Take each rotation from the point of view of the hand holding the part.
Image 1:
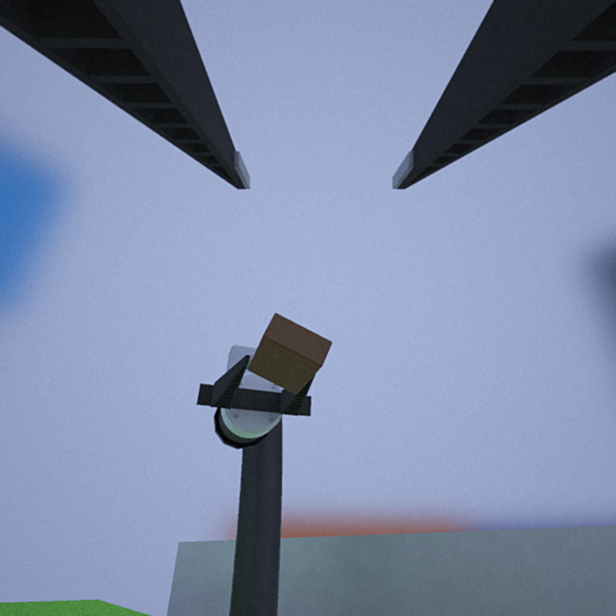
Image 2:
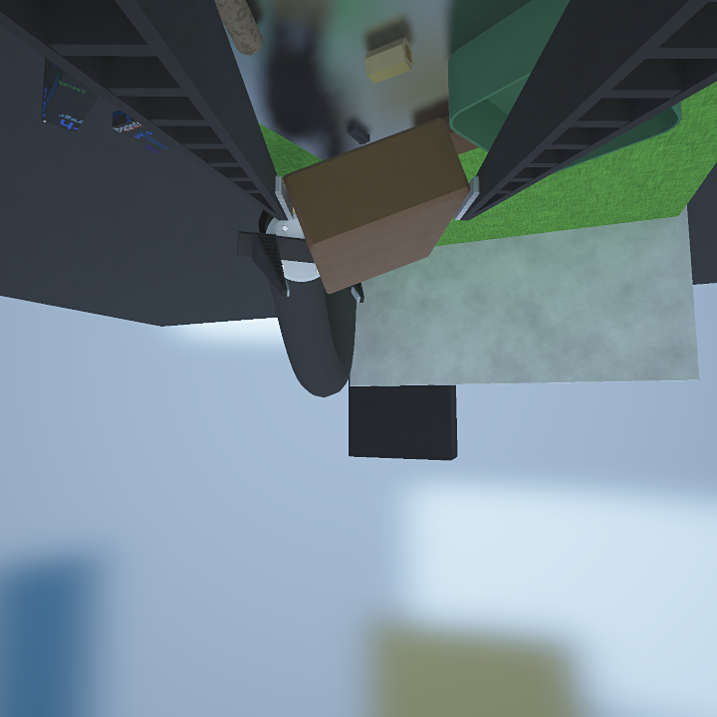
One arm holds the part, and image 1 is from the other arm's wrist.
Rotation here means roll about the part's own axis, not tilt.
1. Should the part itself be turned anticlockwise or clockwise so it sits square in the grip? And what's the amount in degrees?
21° clockwise
